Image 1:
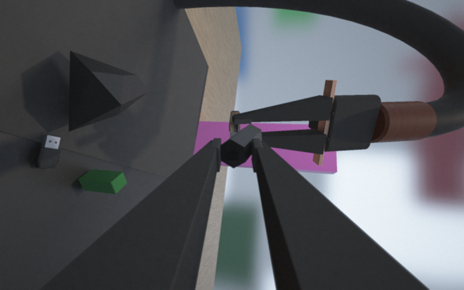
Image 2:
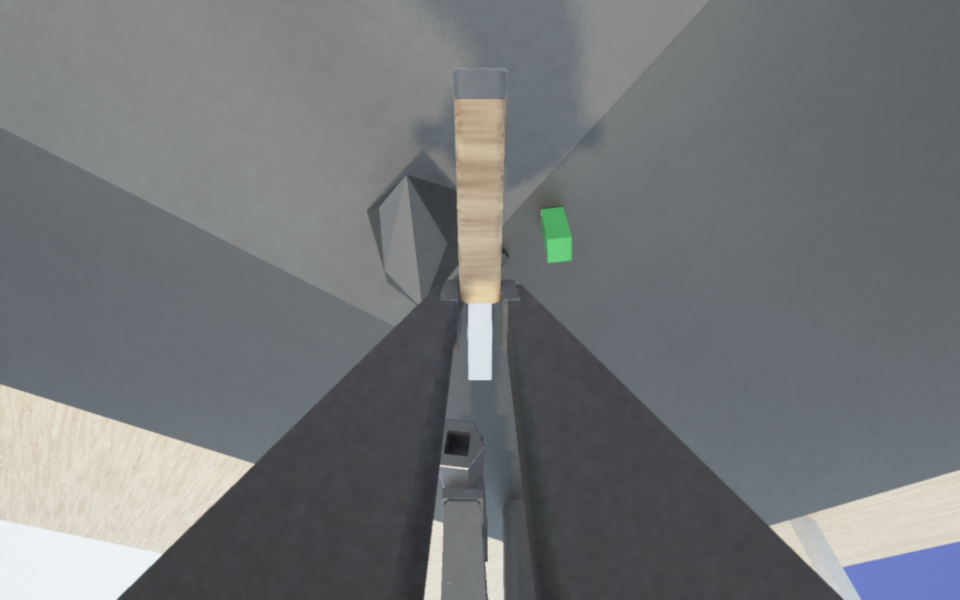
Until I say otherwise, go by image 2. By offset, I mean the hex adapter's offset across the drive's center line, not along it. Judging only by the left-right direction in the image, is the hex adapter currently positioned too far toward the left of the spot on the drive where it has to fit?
Yes
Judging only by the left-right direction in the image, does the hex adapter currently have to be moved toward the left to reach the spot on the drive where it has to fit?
No
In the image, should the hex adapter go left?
No
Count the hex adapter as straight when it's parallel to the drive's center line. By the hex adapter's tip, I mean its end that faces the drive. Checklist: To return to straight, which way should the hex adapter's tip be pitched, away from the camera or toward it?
The tip should be pitched 20° away from the camera.
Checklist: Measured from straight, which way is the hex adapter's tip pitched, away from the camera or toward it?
The tip is pitched 20° toward the camera.
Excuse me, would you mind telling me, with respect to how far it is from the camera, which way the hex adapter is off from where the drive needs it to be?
Too near the camera
